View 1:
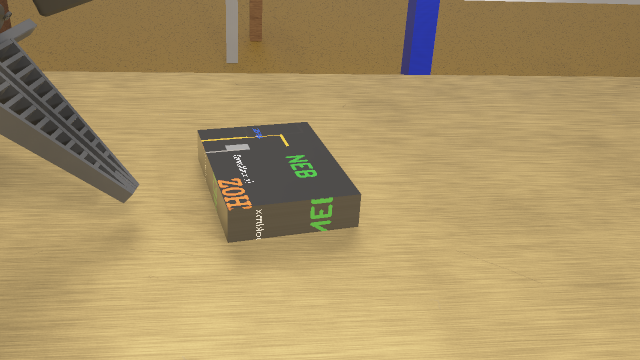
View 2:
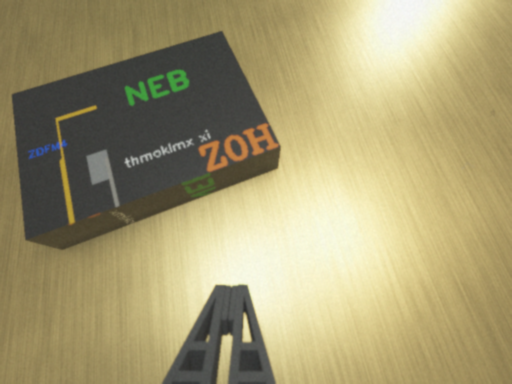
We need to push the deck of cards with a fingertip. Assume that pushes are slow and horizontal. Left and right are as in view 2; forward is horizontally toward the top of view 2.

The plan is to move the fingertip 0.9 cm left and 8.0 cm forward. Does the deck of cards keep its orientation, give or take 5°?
No
